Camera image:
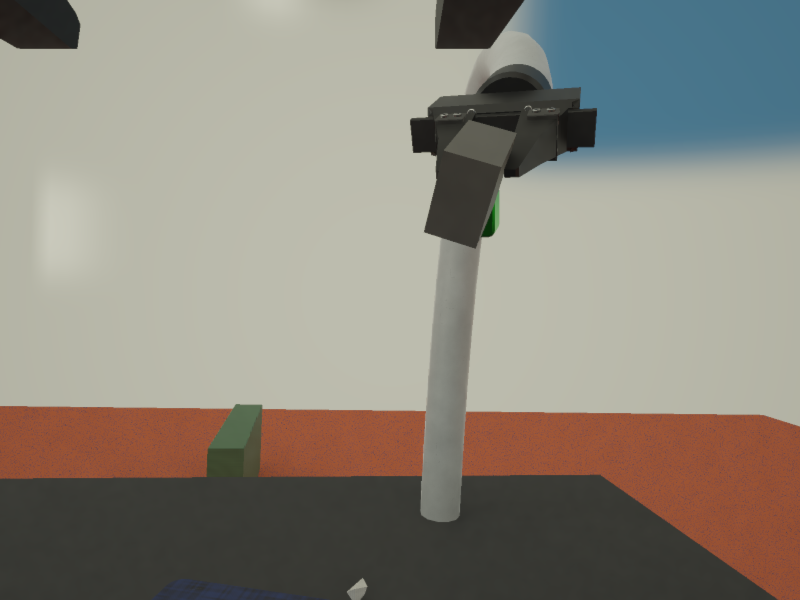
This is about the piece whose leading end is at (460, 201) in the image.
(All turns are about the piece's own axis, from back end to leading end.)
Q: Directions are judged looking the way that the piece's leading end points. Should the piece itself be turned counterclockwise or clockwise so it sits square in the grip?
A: clockwise
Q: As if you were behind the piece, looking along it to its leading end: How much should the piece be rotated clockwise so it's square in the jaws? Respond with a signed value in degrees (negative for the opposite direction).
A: +18
